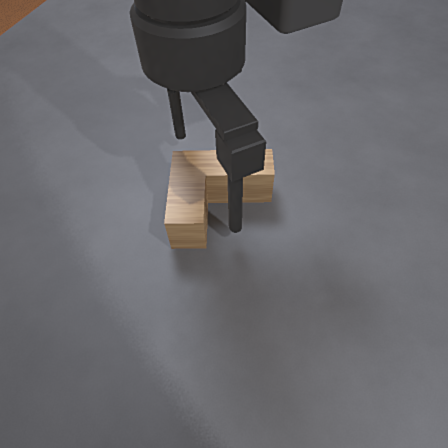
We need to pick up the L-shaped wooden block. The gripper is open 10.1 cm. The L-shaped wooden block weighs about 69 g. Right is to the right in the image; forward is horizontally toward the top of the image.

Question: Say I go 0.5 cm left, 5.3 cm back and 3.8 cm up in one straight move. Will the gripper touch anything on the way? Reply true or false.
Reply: false
